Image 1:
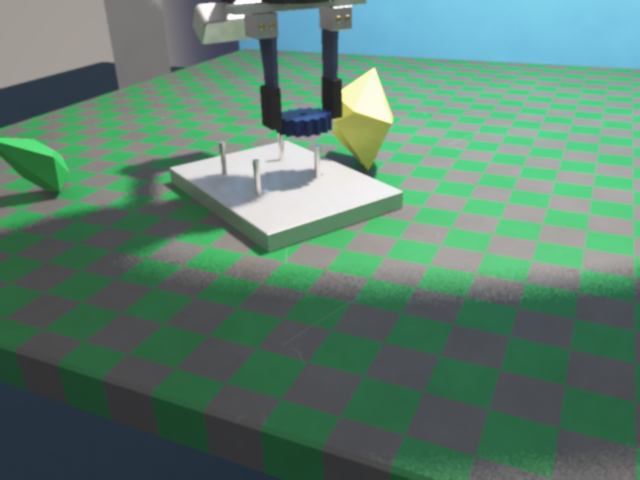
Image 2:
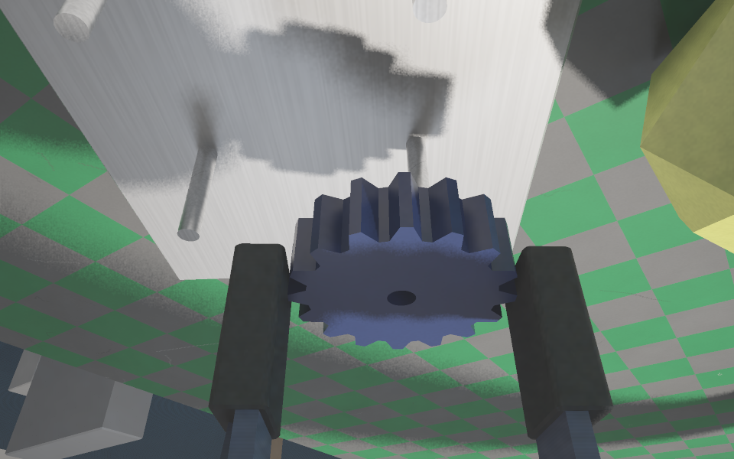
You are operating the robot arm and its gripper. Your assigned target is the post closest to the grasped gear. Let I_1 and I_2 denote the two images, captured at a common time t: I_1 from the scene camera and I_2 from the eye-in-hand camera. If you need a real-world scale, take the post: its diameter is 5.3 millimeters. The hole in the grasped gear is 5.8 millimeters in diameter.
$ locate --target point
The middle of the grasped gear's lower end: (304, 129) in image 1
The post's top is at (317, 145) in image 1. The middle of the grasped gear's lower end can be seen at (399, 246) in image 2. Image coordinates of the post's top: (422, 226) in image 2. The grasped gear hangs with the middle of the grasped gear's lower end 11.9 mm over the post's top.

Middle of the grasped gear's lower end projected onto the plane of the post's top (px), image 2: (397, 203)

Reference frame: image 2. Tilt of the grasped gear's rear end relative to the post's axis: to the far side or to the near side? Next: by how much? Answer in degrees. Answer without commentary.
2° to the near side

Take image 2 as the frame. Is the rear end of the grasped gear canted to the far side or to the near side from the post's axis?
Near side
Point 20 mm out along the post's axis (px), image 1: (316, 120)
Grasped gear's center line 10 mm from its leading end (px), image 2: (401, 286)

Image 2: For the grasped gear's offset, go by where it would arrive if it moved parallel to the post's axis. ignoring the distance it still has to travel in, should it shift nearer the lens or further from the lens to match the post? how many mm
further from the lens, 9 mm
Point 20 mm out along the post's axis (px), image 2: (427, 300)
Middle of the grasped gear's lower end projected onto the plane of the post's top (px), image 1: (304, 143)
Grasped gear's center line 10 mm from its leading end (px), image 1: (303, 117)
